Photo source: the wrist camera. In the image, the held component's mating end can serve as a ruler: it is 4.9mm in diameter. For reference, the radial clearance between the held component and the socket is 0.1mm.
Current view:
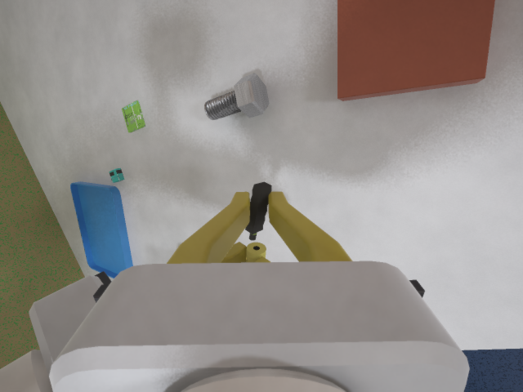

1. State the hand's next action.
Swing the held component's tail end 6° to the left, pivoting on its tip. Shift the held component 4 mm to the right and 4 mm further from the camera. Then slide it straight in.
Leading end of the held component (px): (252, 238)
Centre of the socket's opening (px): (256, 248)
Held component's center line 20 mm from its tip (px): (257, 214)
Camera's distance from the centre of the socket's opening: 18.7 cm
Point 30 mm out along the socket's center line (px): (259, 213)
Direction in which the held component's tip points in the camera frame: [-0.18, 0.89, 0.41]
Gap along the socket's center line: 11 mm
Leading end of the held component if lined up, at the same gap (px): (257, 235)
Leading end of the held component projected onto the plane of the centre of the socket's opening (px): (251, 251)
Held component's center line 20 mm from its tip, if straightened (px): (253, 214)
